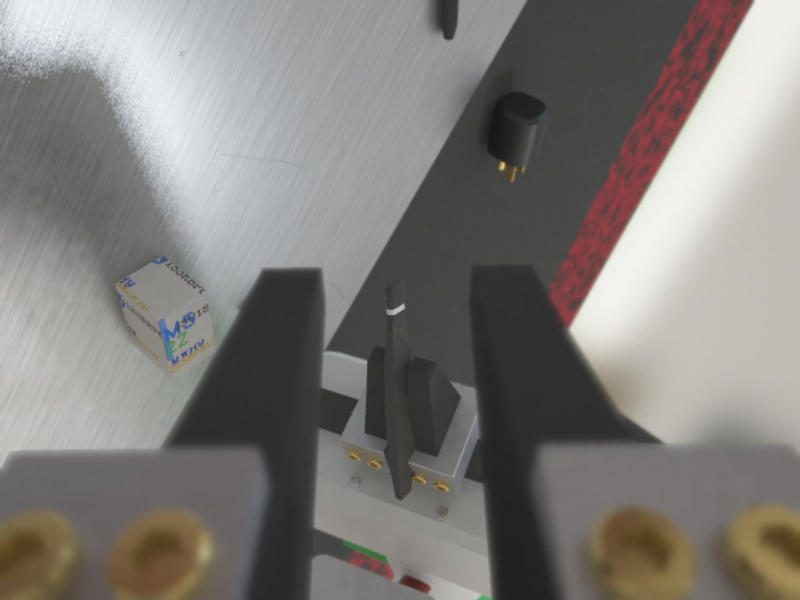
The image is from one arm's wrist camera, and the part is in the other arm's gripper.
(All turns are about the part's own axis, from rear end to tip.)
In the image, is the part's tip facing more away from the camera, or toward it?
toward
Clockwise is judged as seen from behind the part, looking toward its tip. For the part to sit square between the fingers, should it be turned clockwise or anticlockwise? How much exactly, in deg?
clockwise, 14°
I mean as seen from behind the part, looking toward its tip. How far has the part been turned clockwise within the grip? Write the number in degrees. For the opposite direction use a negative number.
-14
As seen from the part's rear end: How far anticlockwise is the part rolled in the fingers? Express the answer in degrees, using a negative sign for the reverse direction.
14
